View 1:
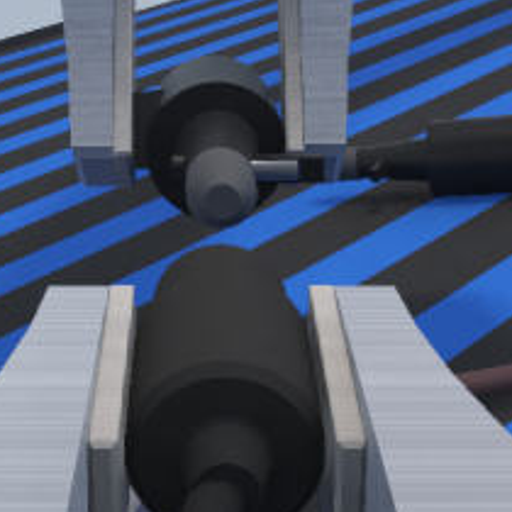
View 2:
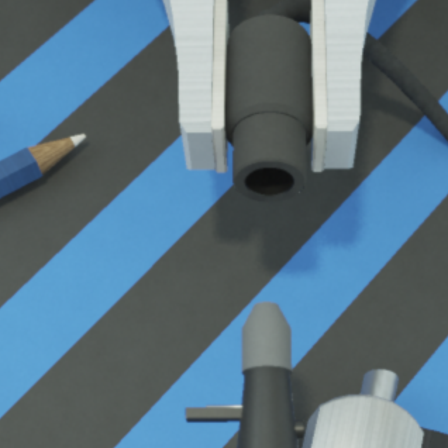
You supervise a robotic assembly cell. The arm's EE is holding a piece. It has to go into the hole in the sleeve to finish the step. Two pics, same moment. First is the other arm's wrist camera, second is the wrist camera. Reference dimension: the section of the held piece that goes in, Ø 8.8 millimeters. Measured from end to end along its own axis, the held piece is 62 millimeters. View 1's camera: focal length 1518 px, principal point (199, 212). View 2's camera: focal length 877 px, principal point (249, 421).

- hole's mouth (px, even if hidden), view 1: (220, 306)
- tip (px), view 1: (222, 201)
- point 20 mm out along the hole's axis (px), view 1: (217, 239)
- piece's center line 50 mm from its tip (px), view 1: (214, 130)
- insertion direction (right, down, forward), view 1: [0.00, 0.33, -0.94]
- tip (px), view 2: (266, 306)
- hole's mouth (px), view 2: (269, 182)
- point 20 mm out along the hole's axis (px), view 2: (269, 275)
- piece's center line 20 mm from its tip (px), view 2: (267, 415)
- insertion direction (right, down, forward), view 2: [0.01, -0.94, 0.33]
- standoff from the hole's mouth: 27.3 mm
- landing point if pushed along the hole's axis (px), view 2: (266, 175)
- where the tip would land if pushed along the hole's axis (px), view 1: (226, 286)
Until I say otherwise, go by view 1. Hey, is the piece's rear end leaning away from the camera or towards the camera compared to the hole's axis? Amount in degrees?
away, 6°
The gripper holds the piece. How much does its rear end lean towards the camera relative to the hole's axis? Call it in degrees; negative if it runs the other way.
-6
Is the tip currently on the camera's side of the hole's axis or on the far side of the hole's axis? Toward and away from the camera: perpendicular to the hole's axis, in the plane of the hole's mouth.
camera's side
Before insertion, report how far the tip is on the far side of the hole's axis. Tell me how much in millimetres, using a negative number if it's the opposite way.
-2.2
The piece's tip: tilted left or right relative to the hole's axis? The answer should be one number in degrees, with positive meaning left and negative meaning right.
-1
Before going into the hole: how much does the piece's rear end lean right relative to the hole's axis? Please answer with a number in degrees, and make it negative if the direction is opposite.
-1
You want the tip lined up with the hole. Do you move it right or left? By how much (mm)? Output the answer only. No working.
left, 0.7 mm
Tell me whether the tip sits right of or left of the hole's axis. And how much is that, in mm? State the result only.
right, 0.7 mm
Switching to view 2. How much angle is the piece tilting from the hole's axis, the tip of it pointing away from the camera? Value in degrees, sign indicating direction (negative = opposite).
-6
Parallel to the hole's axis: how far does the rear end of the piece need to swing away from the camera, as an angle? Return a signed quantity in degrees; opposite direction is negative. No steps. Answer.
-6
